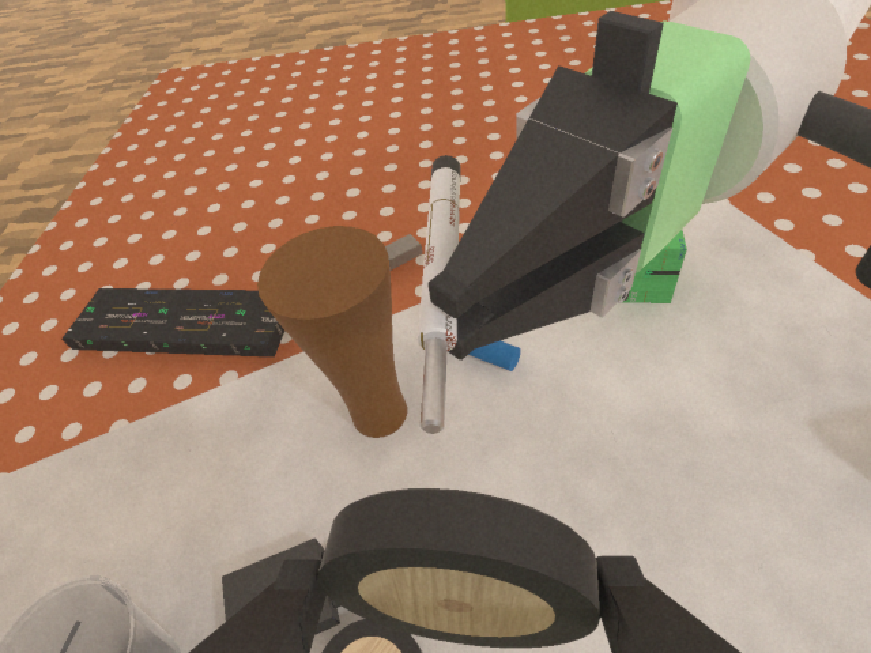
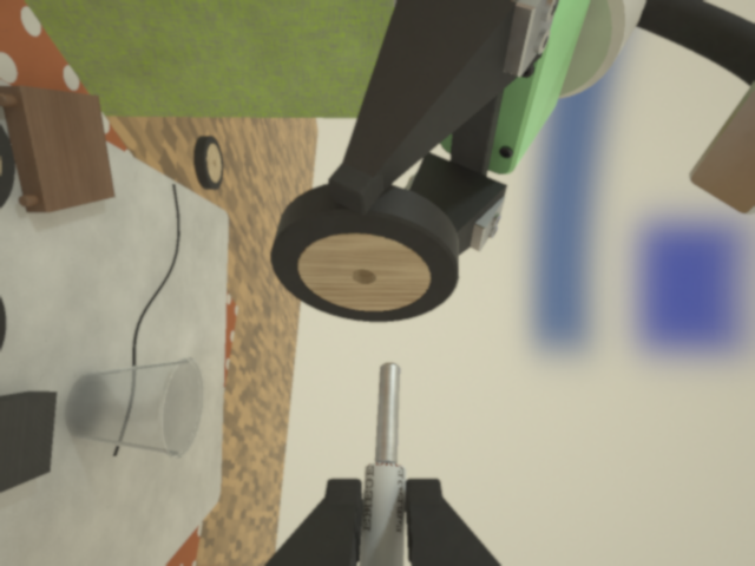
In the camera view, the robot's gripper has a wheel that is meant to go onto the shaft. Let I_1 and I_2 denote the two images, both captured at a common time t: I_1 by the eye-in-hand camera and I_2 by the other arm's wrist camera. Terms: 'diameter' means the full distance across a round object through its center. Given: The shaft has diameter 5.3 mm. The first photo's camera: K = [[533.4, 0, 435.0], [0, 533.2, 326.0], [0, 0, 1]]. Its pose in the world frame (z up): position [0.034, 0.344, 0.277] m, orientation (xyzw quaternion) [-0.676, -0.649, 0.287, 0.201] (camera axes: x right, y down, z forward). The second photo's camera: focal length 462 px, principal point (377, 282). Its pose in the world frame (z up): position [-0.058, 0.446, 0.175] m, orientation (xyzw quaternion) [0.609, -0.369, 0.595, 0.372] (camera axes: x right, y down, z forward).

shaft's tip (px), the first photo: (431, 429)
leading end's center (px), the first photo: (460, 550)
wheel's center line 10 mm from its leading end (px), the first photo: (454, 604)
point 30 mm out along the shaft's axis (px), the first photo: (423, 577)
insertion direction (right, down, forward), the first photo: [0.04, -0.74, 0.67]
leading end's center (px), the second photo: (363, 277)
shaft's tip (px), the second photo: (390, 364)
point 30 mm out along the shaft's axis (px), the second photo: (394, 264)
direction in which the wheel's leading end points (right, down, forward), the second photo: [-0.09, 0.82, -0.56]
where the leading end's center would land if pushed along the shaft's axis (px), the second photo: (357, 355)
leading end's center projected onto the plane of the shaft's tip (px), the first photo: (461, 447)

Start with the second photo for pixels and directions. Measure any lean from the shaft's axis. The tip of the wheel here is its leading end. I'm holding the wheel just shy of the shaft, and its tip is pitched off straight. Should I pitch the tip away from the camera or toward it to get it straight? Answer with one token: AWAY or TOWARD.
AWAY

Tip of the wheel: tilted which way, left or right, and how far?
2° to the left

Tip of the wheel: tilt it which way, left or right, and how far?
2° to the right

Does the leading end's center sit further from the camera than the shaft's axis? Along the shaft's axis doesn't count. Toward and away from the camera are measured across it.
no

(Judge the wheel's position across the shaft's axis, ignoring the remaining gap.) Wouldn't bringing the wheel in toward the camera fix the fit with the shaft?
No

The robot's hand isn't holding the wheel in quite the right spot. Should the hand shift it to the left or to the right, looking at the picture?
It should shift it to the right.

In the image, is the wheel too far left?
Yes
